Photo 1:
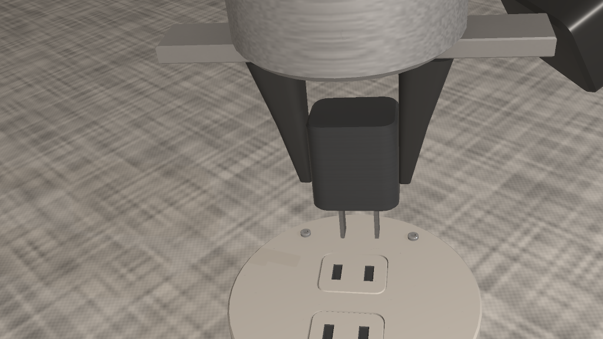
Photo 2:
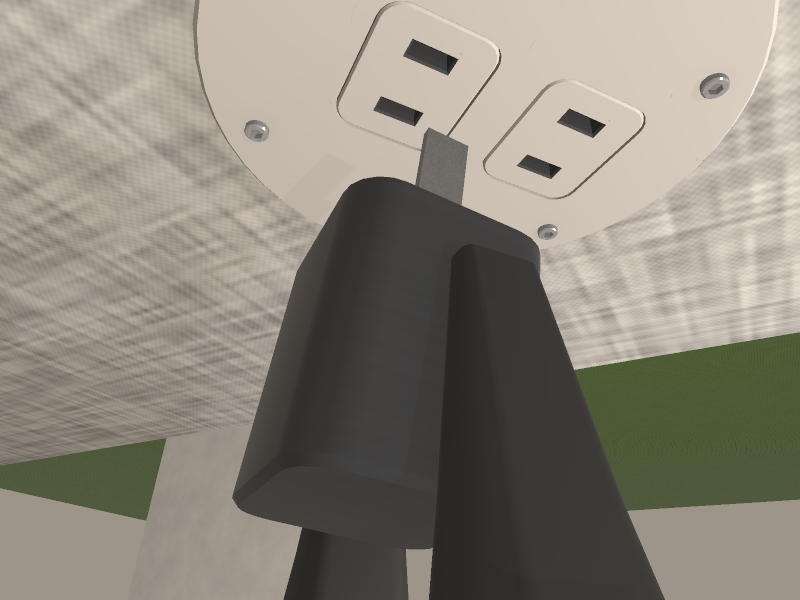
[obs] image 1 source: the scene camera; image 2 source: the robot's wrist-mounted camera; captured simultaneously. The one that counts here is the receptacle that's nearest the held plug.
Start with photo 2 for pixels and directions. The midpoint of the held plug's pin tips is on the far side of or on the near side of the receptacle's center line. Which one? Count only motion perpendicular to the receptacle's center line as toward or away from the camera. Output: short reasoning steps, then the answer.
Photo 2: leading end at (426, 166), receptacle at (413, 86)
Photo 1: leading end at (360, 234), receptacle at (352, 272)
Let g be the gap along the axis, d the offset away from photo 2's camera, and s the offset to the right in photo 2
s ≈ 2.3 mm
In photo 2 it looks 11.1 mm out along the axis: 0.64 g + 0.77 d - 0.01 s = 11.1
In photo 1 it looks 14.1 mm out along the axis: 0.7 g - 0.22 d - 0.68 s = 14.1
Solving: g = 21.3 mm, d = -3.3 mm
=> near side
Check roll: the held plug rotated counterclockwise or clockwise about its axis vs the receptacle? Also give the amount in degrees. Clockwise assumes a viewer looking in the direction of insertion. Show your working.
Across its leading end, its midline runs from (407, 157) to (444, 174)
Matched to the receptacle, that would run from (407, 157) to (444, 174)
So it's rolled about 0°
=> 0 degrees
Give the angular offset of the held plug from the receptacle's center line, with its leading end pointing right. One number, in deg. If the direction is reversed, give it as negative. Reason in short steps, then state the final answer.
Leading end at (426, 166)
50 mm back along its center line: (369, 511)
If it were straight, that would be at (419, 518)
The difference has a component of 49.9 px left
At about 9.54 px/mm, that's 49.9 / 9.54 = 5.2 mm
Its tail end leans asin(5.2 / 50) = 6° that way, so its leading end points right
=> 6
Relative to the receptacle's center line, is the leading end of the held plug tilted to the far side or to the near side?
far side
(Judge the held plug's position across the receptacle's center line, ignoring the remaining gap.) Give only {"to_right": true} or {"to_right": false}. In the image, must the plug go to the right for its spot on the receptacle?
{"to_right": false}
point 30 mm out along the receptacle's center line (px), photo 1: (349, 214)
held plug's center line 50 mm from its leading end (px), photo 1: (353, 112)
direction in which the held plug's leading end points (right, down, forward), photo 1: [0.10, 0.86, 0.50]
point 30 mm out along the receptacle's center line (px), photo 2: (408, 224)
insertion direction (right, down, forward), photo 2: [0.03, -0.86, 0.51]
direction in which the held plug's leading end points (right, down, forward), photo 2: [0.13, -0.84, 0.53]
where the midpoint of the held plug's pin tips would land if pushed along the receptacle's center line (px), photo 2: (427, 71)
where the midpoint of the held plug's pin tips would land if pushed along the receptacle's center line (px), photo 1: (362, 274)
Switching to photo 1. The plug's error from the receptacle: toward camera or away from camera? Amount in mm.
Toward camera, 1.2 mm.
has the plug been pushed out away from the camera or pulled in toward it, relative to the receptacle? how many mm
pulled in toward the camera, 1.2 mm
